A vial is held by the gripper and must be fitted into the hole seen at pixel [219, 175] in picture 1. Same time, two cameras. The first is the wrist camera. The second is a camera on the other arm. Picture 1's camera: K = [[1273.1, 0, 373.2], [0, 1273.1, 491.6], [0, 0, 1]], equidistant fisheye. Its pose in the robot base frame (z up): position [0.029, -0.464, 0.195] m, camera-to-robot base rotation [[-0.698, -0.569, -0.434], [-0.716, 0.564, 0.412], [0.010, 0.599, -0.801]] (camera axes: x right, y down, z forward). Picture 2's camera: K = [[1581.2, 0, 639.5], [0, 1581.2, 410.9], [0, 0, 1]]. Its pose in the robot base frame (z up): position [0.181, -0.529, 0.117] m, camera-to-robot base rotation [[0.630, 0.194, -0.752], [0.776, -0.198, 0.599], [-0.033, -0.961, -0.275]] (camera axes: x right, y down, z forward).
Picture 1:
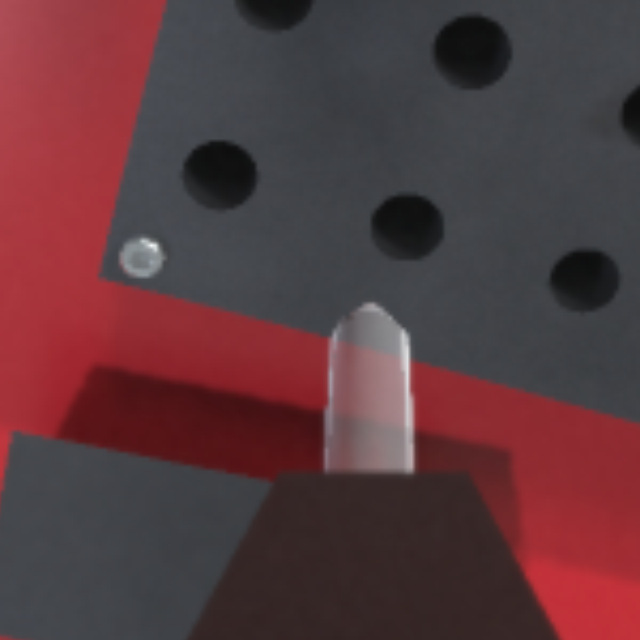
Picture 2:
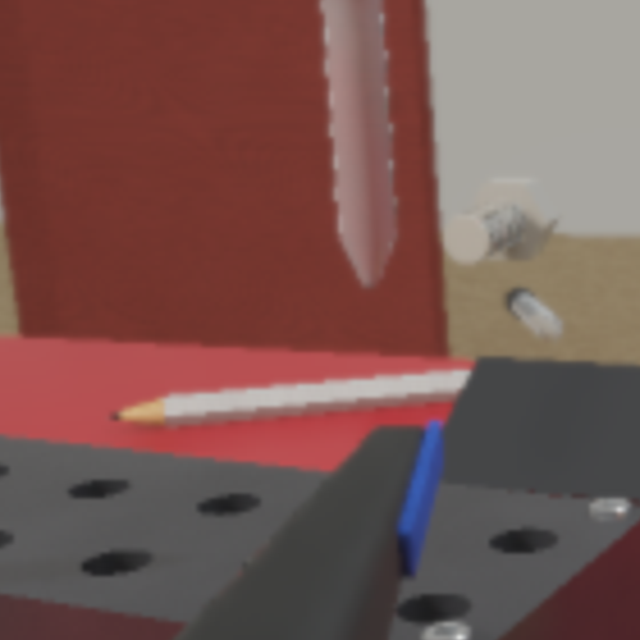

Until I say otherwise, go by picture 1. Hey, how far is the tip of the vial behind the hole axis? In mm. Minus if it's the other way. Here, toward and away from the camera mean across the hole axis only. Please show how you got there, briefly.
Picture 1: leading end at (369, 310), hole at (219, 175)
Picture 2: leading end at (371, 284), hole at (524, 540)
Let g be the gap along the axis, d the offset away from picture 1's camera, and s the offset to the right in picture 1
s ≈ 20.1 mm
In picture 1 it looks 10.4 mm out along the axis: 0.4 g + 0.91 d - 0.13 s = 10.4
In picture 2 it looks 38.5 mm out along the axis: 0.94 g + 0.33 d + 0.11 s = 38.5
Solving: g = 39.7 mm, d = -3.2 mm
Answer: -3.2

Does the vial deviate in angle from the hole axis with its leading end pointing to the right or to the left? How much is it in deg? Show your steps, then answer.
Leading end at (369, 310)
20 mm back along its center line: (369, 411)
If it were straight, that would be at (371, 410)
The difference has a component of 1.8 px to the left
At about 10.33 px/mm, that's 1.8 / 10.33 = 0.2 mm
Its tail end leans asin(0.2 / 20) = 1° that way, so its leading end points to the right
Answer: right, 1 degree

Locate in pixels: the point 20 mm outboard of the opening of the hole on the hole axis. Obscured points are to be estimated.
(204, 237)

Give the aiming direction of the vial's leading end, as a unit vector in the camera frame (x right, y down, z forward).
[0.00, -0.61, 0.79]

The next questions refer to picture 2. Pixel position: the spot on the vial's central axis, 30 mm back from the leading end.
(357, 73)

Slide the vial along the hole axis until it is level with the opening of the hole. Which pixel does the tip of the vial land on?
(392, 541)

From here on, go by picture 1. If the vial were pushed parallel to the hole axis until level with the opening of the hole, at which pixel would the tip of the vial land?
(367, 172)
